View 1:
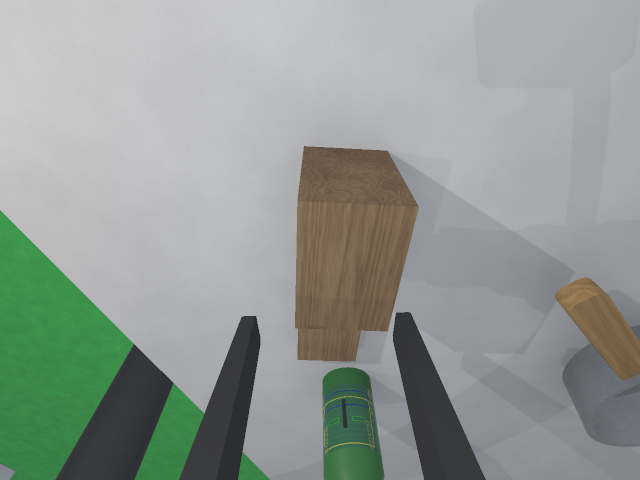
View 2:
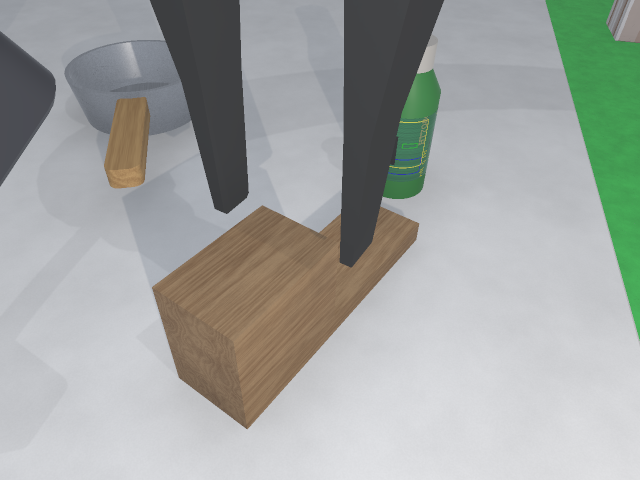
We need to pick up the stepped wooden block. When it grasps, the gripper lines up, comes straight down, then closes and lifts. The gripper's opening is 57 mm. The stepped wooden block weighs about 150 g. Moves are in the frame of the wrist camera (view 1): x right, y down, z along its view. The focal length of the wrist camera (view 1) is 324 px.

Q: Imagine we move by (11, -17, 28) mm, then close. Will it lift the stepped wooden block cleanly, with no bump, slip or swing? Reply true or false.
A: true

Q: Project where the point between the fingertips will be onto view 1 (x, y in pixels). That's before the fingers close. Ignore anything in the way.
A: (347, 277)

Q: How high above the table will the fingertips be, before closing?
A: 45 mm

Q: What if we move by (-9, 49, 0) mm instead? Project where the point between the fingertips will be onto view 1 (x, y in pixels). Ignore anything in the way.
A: (305, 441)

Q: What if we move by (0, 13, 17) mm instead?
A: (325, 343)
